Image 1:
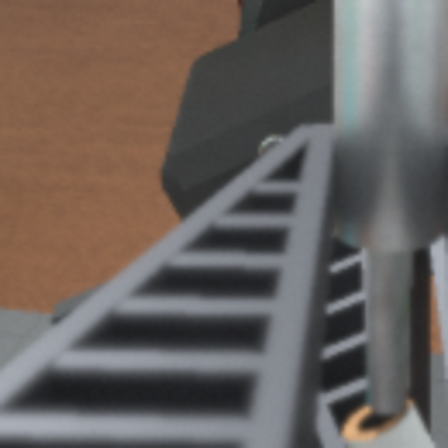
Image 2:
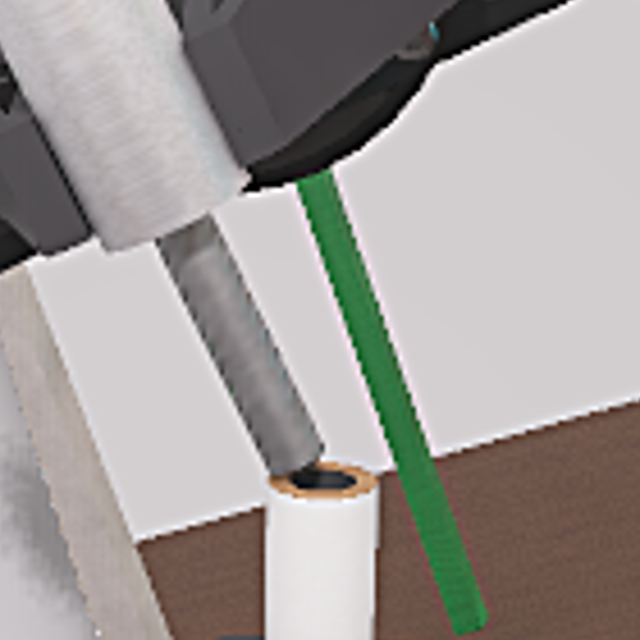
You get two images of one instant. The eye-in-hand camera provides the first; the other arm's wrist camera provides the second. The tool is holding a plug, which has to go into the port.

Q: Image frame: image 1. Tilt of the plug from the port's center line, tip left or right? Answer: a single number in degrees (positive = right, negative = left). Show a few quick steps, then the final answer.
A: Tip at (387, 408)
30 mm back along its center line: (391, 102)
If it were straight, that would be at (242, 131)
The difference has a component of 143.2 px right
At about 11.34 px/mm, that's 143.2 / 11.34 = 12.6 mm
Its back end leans asin(12.6 / 30) = 25° that way, so its tip points left
So: -25
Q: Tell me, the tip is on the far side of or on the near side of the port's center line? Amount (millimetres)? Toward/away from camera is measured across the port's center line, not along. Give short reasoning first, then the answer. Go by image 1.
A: Image 1: tip at (387, 408), port at (377, 418)
Image 2: tip at (300, 467), port at (322, 481)
Let g be the gap along the axis, d the offset away from image 1's camera, and s the offset to the right in image 1
s ≈ 1.3 mm
In image 1 it looks 0.4 mm out along the axis: 0.91 g + 0.41 d = 0.4
In image 2 it looks 0.8 mm out along the axis: 0.94 g - 0.33 d - 0.09 s = 0.8
Solving: g = 0.7 mm, d = -0.7 mm
So: 0.7 mm to the near side
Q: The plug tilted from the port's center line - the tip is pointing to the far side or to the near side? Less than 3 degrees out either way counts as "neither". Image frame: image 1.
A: Far side
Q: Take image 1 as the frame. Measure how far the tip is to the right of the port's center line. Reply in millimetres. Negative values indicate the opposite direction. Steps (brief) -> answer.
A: Tip at (387, 408), port at (377, 418)
Gap along the axis ≈ 0.8 mm
Pushed straight in, it lands at (390, 415)
Its miss has a component of 13.7 px right
Scale that way ≈ 10.66 px/mm
Offset = 13.7 / 10.66 = 1.3 mm
So: 1.3
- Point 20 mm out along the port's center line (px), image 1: (282, 238)
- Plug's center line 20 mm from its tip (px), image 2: (161, 184)
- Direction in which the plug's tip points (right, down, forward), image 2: [0.43, 0.84, 0.33]
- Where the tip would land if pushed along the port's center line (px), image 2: (300, 478)
